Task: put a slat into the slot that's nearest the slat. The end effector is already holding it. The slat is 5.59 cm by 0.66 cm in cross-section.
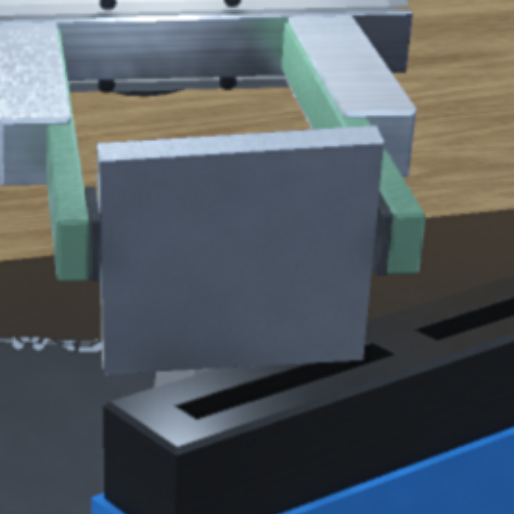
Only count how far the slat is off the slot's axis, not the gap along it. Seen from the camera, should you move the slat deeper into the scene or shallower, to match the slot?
Deeper
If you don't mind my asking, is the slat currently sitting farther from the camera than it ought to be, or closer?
closer
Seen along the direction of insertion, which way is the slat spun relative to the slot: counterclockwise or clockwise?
It's spun clockwise.
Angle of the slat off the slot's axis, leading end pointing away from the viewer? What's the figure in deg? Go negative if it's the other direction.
+13
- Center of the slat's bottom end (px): x=230, y=358
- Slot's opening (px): x=288, y=379
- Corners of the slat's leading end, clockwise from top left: x=101, y=356, x=356, y=341, x=362, y=360, x=104, y=375
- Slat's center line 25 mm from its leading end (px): x=234, y=265
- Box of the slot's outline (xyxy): [174, 341, 396, 419]
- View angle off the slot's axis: 64°
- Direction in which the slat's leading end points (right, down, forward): [0.07, 0.81, 0.58]
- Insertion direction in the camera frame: [0.05, 0.92, 0.38]
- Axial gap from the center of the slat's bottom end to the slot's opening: 0.0089 m
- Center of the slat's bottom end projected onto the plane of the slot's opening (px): x=230, y=395
